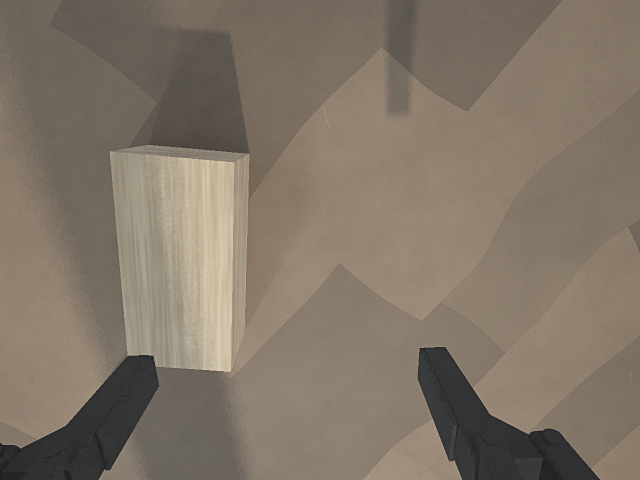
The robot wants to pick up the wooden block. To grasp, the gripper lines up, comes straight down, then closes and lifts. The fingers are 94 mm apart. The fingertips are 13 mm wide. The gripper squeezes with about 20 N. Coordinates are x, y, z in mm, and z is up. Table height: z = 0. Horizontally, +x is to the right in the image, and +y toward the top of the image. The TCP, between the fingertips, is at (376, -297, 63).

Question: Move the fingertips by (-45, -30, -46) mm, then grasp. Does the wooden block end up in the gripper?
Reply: No.

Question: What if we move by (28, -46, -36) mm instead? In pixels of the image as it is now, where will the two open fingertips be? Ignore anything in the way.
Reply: (257, 400) and (448, 395)

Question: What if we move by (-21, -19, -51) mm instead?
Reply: (160, 336) and (347, 331)

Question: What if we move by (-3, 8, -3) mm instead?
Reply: (150, 344) and (410, 337)

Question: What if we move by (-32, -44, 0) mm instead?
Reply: (91, 463) and (328, 457)

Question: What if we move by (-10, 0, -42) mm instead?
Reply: (172, 312) and (374, 306)

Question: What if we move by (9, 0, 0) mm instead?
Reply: (182, 370) and (443, 363)

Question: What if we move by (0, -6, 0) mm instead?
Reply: (160, 384) and (417, 377)

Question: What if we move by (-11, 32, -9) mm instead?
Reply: (124, 278) and (389, 271)
